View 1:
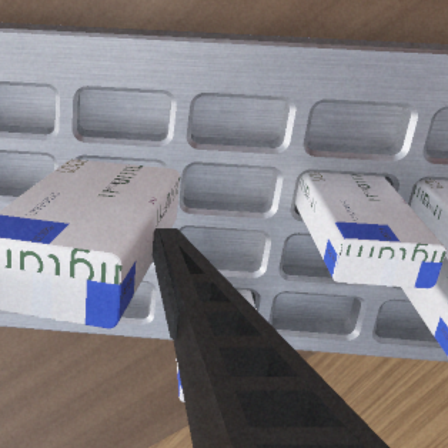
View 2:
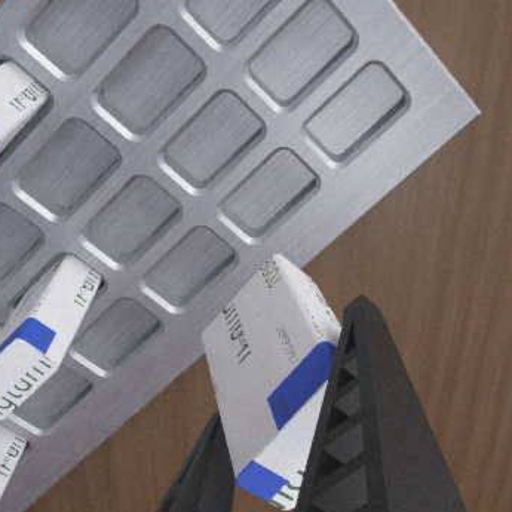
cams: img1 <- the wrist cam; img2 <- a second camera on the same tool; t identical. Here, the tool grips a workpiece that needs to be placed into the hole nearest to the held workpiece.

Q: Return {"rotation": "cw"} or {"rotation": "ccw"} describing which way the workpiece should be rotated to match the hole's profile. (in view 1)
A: {"rotation": "cw"}
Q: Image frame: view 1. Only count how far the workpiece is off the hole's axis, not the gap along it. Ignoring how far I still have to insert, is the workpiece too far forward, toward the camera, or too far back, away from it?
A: It's too far forward.
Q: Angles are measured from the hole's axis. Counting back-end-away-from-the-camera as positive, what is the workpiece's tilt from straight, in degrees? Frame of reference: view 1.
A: -5 degrees
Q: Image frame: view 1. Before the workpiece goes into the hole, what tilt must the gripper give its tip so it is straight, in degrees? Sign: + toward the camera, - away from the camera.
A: +5°
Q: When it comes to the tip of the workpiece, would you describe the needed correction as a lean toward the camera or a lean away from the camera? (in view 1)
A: Toward
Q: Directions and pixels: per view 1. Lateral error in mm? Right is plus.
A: 0.7 mm
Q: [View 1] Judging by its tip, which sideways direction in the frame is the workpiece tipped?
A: Right
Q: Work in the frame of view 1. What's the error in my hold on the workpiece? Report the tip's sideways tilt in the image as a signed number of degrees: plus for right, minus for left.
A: 13°
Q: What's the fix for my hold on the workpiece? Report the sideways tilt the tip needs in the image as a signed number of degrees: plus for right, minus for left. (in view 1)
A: -13°
